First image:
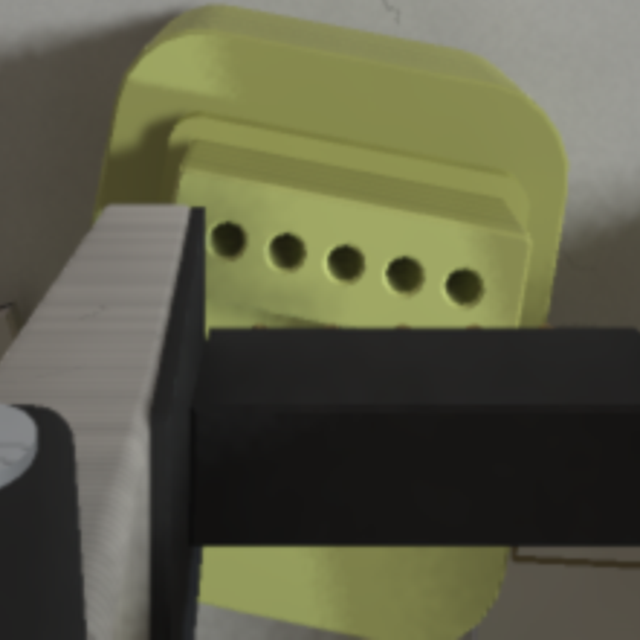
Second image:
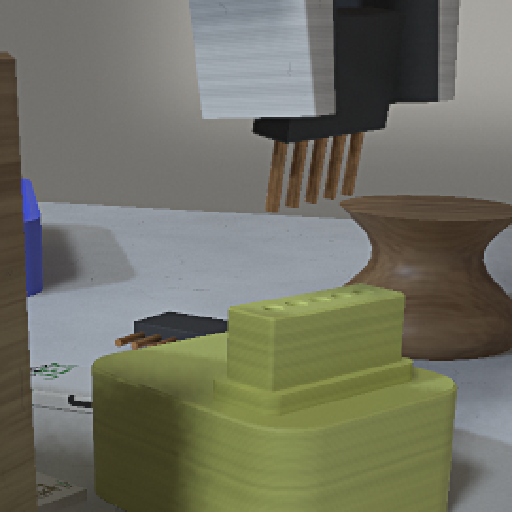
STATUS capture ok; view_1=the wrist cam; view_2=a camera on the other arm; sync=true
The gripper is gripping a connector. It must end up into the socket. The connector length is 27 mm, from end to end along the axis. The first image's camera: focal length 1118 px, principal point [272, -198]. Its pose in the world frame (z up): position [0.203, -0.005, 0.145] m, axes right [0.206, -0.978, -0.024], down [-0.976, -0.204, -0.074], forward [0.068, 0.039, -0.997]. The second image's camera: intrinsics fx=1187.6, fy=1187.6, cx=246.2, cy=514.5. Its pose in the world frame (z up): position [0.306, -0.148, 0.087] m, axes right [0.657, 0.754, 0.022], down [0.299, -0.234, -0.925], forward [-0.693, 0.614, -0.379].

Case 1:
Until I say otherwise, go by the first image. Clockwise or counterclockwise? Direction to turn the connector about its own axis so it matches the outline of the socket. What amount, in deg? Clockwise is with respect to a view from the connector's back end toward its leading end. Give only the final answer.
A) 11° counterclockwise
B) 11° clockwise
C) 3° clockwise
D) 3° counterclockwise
B

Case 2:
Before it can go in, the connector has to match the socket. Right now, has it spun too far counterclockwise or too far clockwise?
counterclockwise

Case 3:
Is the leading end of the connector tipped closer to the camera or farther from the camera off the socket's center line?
Farther

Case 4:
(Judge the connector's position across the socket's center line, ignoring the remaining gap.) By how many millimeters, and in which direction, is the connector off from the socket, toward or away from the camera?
0.7 mm away from the camera

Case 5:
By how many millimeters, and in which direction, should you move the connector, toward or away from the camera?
0.7 mm toward the camera

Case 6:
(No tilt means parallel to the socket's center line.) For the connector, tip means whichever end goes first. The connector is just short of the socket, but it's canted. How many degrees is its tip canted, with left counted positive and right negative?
+3°

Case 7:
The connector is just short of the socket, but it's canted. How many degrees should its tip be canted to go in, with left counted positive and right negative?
-3°
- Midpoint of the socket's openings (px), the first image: [344, 264]
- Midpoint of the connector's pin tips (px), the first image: [403, 339]
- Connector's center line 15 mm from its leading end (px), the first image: [432, 401]
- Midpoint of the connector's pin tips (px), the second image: [310, 201]
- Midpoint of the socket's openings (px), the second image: [319, 299]
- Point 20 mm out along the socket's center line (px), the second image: [325, 169]
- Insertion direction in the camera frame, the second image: [-0.02, 0.93, 0.38]
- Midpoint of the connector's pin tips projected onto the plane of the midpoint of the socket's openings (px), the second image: [306, 303]
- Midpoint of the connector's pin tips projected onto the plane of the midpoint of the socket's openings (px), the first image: [386, 265]

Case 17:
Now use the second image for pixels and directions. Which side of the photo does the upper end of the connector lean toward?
The right.

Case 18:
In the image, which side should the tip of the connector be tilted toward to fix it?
Right

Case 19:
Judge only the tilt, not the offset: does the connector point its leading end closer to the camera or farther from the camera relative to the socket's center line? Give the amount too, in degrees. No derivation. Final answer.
6° farther

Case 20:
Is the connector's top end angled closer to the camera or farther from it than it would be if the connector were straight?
It's angled closer to the camera.
